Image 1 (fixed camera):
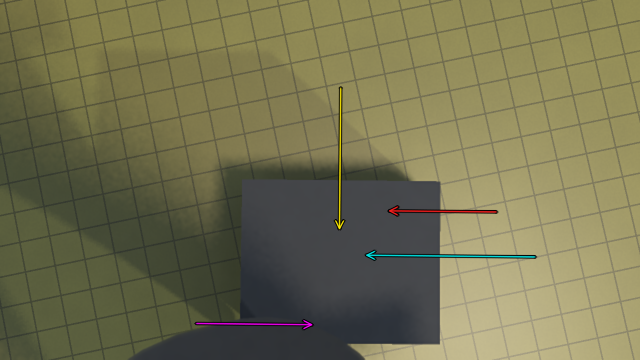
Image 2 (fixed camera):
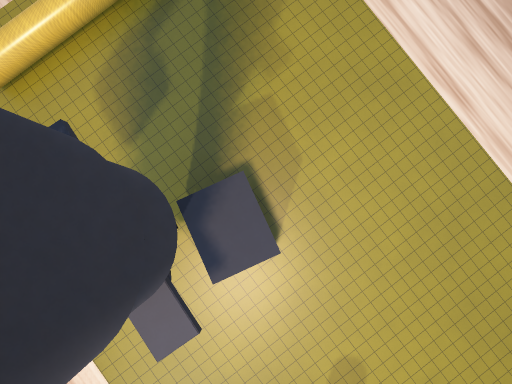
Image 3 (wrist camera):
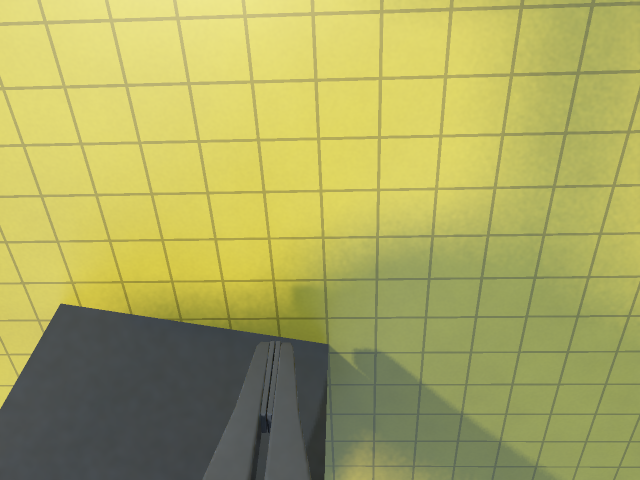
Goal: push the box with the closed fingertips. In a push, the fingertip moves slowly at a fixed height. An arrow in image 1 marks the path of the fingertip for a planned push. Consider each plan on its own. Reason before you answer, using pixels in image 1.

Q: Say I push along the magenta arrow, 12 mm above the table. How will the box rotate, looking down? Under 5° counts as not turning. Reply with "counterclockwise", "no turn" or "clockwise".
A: Center of mass: (338, 259)
Path: (196, 323) to (311, 324)
Looking along the push, its line passes 23 mm right of the center of mass.
Pushing on the right turns it counterclockwise.
Answer: counterclockwise

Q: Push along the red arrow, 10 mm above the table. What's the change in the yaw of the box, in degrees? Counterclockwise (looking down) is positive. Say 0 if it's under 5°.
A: Center of mass: (338, 259)
Path: (496, 211) to (389, 210)
Looking along the push, its line passes 17 mm right of the center of mass.
Pushing on the right turns it counterclockwise.
Answer: 19
